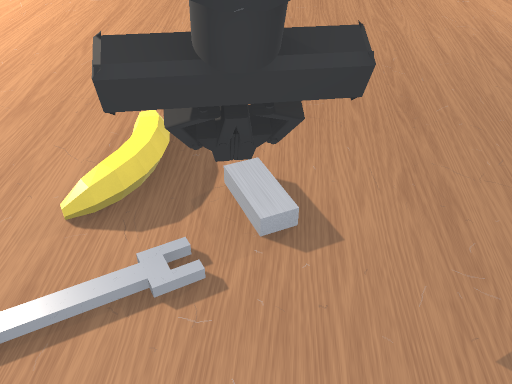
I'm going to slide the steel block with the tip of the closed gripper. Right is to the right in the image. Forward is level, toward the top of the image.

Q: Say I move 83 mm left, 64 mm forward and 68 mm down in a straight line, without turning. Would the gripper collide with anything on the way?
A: Yes.
